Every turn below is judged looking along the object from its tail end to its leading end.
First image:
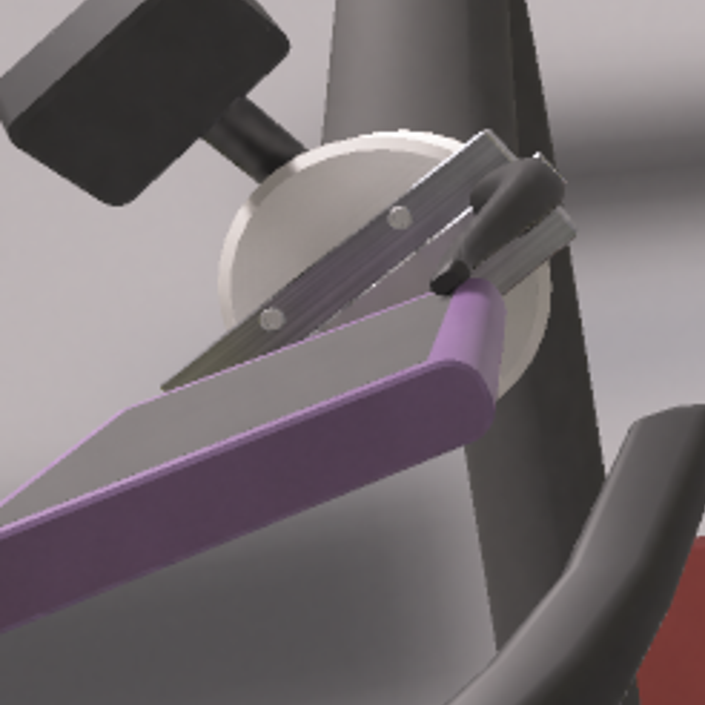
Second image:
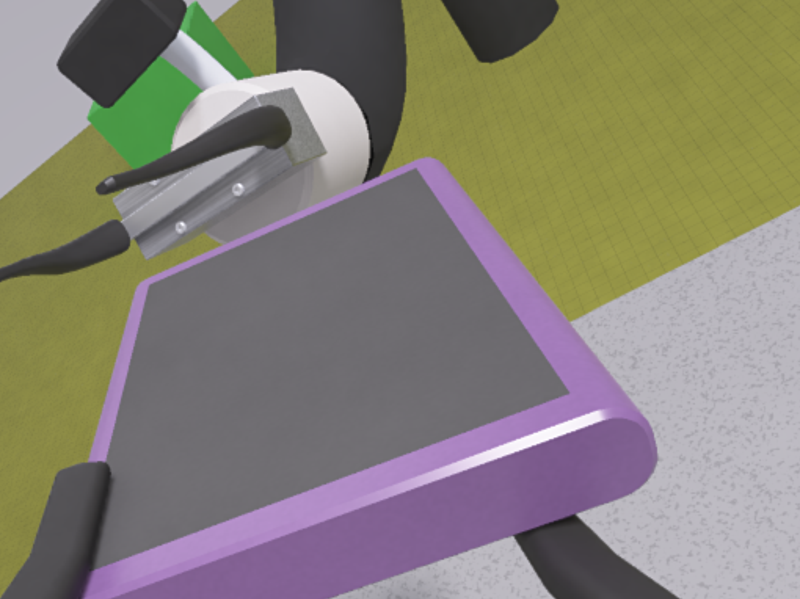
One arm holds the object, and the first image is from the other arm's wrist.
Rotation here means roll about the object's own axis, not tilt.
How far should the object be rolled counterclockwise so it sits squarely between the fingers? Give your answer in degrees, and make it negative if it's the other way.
-18
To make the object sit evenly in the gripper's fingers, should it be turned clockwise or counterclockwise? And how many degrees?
18 degrees clockwise
